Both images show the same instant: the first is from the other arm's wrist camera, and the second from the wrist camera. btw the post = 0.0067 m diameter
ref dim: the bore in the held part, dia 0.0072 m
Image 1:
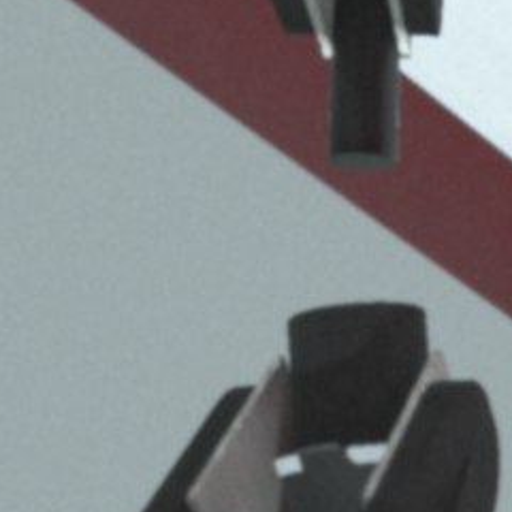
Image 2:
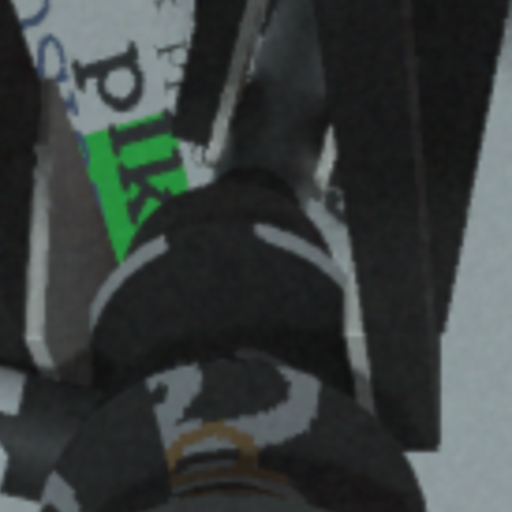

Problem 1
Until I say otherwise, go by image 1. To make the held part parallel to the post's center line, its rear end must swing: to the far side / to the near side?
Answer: far side

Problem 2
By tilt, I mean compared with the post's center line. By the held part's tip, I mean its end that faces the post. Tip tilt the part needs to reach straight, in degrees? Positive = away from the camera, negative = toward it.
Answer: -3°

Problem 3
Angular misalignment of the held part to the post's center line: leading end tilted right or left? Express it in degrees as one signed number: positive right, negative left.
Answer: -6

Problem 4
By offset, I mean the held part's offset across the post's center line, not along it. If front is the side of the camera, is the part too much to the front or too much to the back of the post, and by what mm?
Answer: Too much to the front, 0.8 mm.

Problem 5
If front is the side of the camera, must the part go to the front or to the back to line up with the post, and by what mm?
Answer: To the back, 0.8 mm.
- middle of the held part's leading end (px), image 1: [356, 314]
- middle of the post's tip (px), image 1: [362, 162]
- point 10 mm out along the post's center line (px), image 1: [358, 264]
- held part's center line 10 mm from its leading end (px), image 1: [364, 420]
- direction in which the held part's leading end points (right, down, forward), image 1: [-0.10, -0.97, 0.20]
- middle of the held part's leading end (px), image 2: [229, 286]
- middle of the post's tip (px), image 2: [251, 216]
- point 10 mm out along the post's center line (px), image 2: [234, 270]
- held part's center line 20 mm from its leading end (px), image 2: [232, 416]
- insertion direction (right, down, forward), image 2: [0.03, -0.52, 0.85]
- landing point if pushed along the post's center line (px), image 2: [255, 205]
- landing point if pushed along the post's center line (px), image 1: [362, 160]
